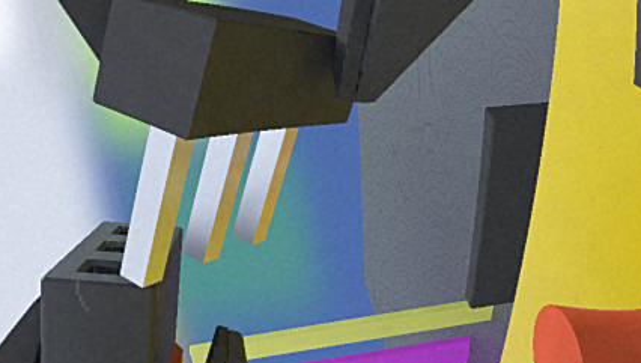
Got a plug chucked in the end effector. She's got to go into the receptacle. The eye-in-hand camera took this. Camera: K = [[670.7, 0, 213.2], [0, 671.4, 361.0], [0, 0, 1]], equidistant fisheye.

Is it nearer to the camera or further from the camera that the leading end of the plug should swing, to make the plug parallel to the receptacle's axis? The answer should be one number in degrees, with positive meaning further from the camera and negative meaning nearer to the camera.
-12
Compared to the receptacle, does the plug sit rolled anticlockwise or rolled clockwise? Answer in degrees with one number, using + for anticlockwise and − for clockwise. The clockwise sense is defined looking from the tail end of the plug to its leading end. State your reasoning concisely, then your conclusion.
Across its leading end, its midline runs from [189, 249] to [210, 260]
Matched to the receptacle, that would run from [187, 251] to [213, 258]
So it's rolled about 32° clockwise
=> -32
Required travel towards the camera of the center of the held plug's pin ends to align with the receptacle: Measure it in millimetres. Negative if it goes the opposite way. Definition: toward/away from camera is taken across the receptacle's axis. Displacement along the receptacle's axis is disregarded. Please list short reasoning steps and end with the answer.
Leading end at [200, 255], receptacle at [123, 247]
Gap along the axis ≈ 1.6 mm
Pushed straight in, it lands at [199, 267]
Its miss has a component of 15.6 px nearer to the camera
Scale that way ≈ 1.67 px/mm
Offset = 15.6 / 1.67 = 9.3 mm
=> -9.3
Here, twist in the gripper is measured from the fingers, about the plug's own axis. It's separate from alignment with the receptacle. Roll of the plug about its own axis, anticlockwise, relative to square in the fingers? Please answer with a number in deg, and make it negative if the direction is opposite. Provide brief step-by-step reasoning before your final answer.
Across its leading end, its midline runs from [189, 249] to [210, 260]
Square in the fingers, that would run from [187, 251] to [213, 258]
So it's rolled about 33° clockwise
=> -33
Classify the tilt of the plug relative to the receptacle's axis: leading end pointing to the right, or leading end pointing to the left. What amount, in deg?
left, 8°
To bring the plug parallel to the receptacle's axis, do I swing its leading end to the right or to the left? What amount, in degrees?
right, 8°
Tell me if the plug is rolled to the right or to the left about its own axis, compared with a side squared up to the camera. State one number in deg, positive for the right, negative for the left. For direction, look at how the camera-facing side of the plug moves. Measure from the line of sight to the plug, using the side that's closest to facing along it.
-31
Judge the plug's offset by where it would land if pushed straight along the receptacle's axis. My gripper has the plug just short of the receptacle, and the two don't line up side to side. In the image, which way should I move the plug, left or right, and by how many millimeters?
Left, 10.7 mm
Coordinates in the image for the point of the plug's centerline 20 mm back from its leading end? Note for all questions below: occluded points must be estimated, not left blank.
[238, 111]
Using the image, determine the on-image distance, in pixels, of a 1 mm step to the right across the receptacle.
6.8
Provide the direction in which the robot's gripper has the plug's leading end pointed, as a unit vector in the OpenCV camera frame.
[-0.24, 0.81, 0.54]
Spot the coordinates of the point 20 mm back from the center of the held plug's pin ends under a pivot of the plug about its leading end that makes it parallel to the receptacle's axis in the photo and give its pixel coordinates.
[212, 103]
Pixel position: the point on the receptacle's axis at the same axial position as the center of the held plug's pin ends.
[124, 236]
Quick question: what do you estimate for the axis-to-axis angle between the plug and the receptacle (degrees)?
15°
